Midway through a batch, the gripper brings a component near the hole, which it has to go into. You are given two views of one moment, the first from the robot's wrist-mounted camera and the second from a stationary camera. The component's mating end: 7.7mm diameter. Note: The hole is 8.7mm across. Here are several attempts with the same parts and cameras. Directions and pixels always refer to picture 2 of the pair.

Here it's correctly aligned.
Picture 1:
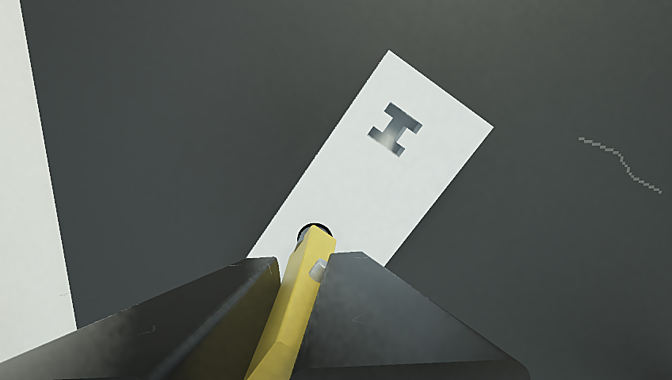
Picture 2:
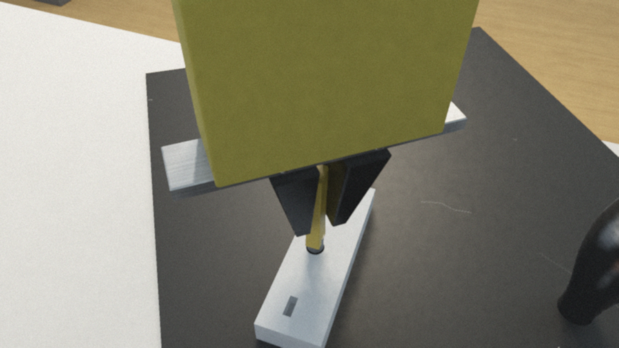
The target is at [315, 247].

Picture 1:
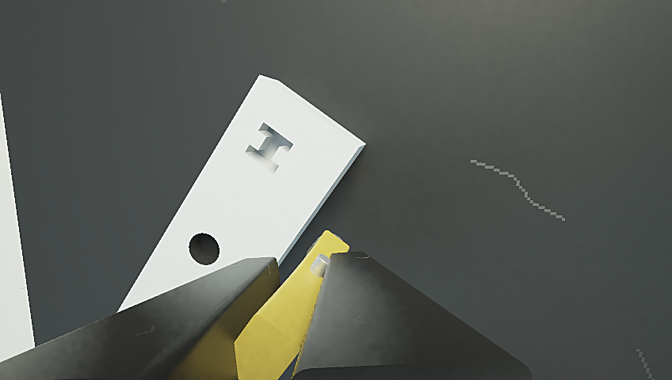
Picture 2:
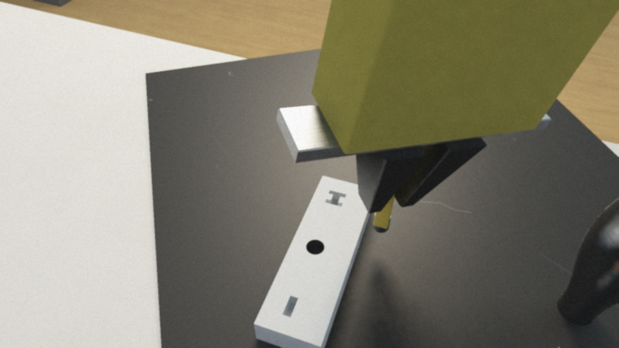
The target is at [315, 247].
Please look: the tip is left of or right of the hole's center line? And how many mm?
29.5 mm right
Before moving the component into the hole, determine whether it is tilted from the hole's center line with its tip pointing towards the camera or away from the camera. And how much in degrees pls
2 degrees towards
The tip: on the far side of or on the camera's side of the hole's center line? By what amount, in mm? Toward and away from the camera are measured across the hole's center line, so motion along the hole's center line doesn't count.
16.0 mm to the far side

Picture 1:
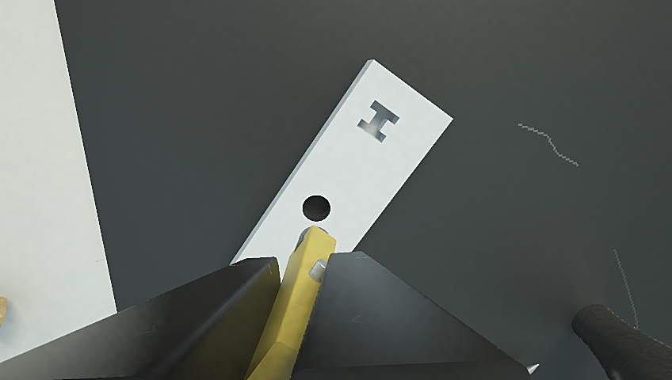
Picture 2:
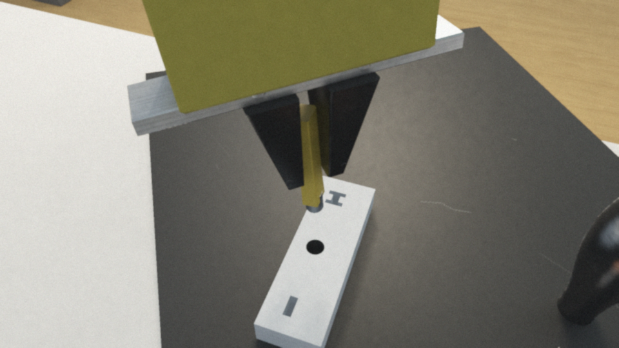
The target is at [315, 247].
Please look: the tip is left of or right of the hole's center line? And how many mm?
0.6 mm left
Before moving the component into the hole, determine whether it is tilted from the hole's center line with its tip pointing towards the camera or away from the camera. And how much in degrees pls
3 degrees towards
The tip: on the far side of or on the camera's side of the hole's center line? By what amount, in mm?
1.6 mm to the far side

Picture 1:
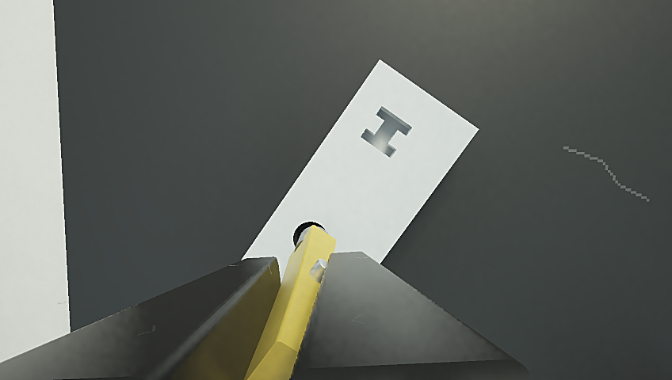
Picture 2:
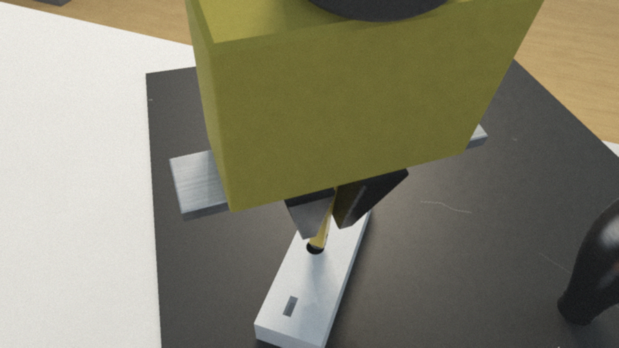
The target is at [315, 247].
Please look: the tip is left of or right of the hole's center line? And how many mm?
1.3 mm right
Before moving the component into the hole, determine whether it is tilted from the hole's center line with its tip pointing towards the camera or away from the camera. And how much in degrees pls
8 degrees away
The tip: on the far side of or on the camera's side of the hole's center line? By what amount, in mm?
0.7 mm to the far side
